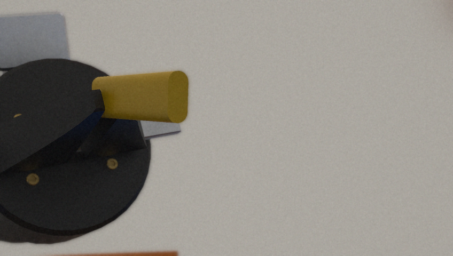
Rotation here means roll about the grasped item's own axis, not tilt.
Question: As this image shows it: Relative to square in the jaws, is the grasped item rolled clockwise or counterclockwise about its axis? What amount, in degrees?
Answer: clockwise, 9 degrees
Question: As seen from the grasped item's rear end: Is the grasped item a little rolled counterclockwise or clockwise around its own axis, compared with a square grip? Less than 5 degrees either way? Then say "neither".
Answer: counterclockwise
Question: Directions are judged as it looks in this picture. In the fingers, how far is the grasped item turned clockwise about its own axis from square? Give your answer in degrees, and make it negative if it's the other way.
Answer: 9
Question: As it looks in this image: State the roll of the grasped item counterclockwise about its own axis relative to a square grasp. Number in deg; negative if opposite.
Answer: -9
